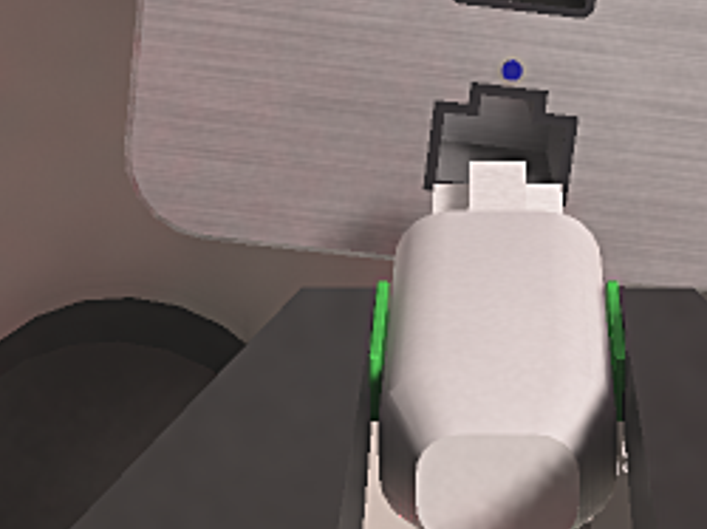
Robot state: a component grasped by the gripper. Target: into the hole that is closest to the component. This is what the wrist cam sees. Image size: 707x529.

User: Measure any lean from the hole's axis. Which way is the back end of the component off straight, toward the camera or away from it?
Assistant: Away from the camera, by 4°.

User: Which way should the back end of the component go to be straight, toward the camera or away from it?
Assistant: Toward the camera, by 4°.

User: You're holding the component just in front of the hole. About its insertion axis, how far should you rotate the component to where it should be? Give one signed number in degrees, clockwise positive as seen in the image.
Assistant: +8°

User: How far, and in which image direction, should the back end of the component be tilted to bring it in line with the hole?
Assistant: 3° to the right

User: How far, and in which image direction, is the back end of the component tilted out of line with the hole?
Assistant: 3° to the left

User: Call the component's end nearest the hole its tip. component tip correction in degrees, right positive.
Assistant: -3

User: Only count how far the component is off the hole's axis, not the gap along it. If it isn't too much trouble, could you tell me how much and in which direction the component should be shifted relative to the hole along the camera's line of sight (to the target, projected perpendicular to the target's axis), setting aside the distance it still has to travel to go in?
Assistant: 1.5 mm toward the camera

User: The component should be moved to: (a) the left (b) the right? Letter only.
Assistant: b

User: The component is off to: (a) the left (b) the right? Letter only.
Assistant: a
